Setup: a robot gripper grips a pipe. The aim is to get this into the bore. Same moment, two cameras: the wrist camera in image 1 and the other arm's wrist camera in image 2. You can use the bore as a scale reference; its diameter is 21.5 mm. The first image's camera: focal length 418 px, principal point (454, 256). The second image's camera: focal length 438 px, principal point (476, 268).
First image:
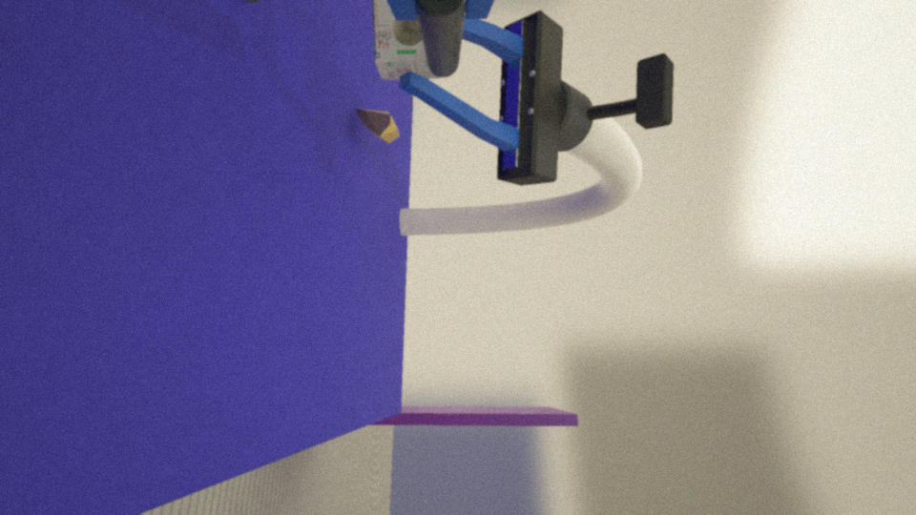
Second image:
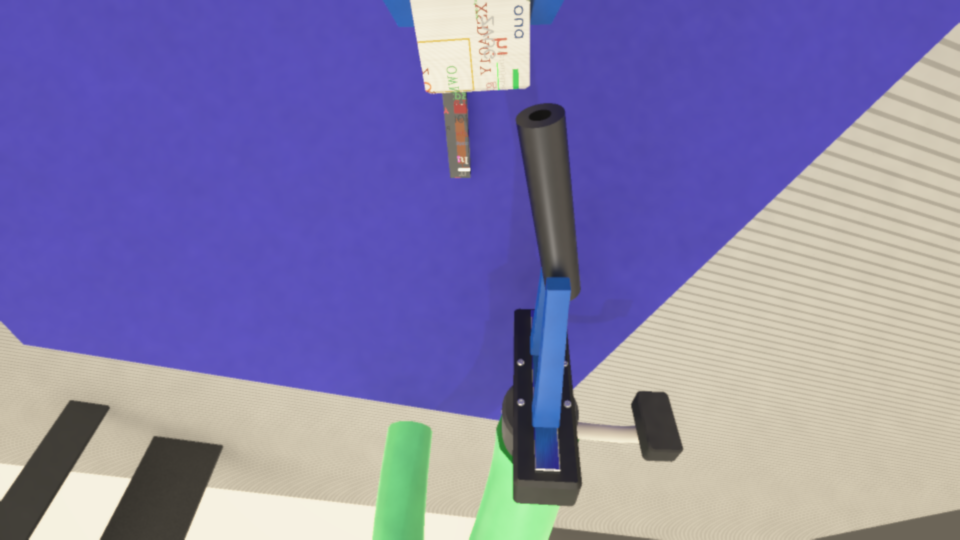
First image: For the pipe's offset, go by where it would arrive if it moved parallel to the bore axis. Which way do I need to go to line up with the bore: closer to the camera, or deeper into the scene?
Deeper into the scene.
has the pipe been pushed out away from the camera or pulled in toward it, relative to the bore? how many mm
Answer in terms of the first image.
pulled in toward the camera, 25.9 mm
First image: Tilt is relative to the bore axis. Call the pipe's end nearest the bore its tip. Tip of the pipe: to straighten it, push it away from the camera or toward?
Toward
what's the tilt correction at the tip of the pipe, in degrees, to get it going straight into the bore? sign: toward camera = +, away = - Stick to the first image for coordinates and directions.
+8°
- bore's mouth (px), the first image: (409, 28)
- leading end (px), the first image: (443, 60)
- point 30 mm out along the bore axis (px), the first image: (404, 4)
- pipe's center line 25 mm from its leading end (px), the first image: (442, 49)
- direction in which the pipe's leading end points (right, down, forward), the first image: [-0.02, -0.21, 0.98]
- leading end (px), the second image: (540, 115)
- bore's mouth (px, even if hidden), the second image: (482, 73)
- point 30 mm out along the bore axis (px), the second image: (487, 136)
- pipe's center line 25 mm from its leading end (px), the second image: (546, 166)
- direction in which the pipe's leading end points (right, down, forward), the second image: [-0.22, -0.69, -0.69]
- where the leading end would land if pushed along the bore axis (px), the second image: (540, 91)
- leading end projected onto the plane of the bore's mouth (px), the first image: (443, 66)
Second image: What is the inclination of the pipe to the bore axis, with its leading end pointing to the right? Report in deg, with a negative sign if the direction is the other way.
-8
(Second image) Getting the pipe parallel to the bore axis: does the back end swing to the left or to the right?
left
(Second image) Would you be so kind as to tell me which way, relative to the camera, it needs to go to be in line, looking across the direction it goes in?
Away from the camera
